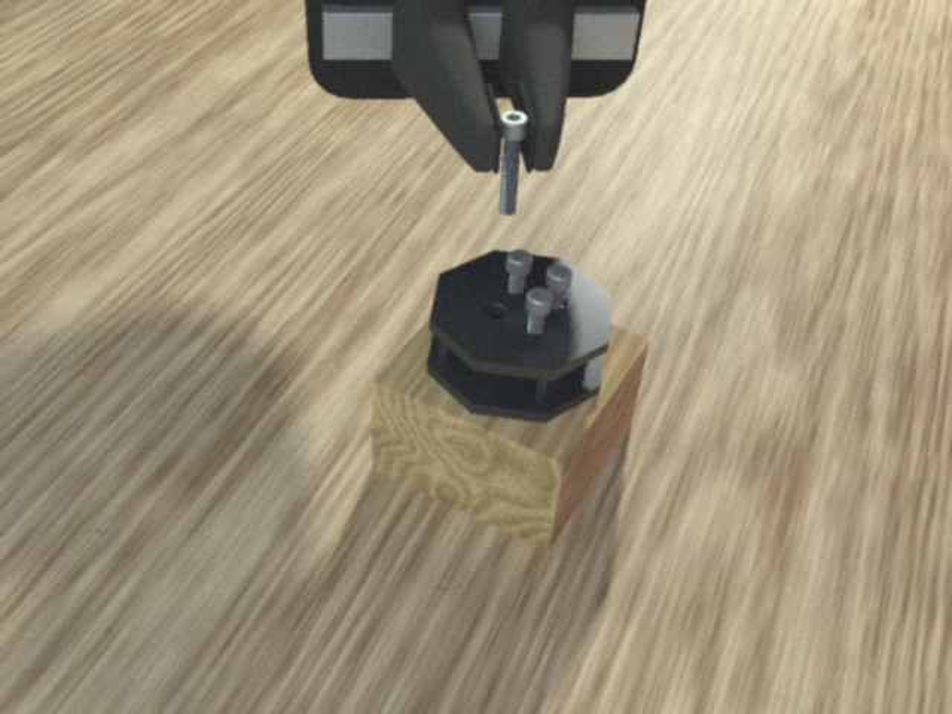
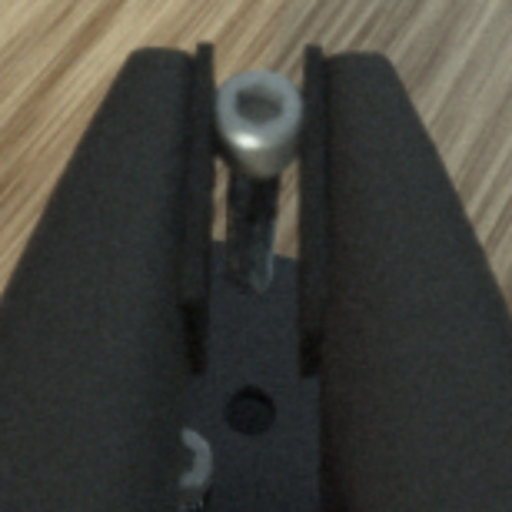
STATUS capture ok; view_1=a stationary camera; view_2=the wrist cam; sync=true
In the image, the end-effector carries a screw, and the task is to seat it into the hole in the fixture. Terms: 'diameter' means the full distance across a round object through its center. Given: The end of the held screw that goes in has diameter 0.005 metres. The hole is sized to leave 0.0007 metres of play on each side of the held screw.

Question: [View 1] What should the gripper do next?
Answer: It's lined up and straight, so slide it straight in.
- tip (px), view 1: (507, 211)
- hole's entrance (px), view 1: (495, 310)
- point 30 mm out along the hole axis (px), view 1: (504, 231)
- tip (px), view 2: (247, 276)
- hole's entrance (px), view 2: (248, 410)
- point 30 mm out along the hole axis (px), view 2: (250, 306)
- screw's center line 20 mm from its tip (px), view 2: (254, 171)
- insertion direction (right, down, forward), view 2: [0.00, 0.57, 0.82]
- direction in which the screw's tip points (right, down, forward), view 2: [-0.03, 0.55, 0.83]
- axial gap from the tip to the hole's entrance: 36.8 mm
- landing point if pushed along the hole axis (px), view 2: (246, 410)
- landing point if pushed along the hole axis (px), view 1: (497, 310)
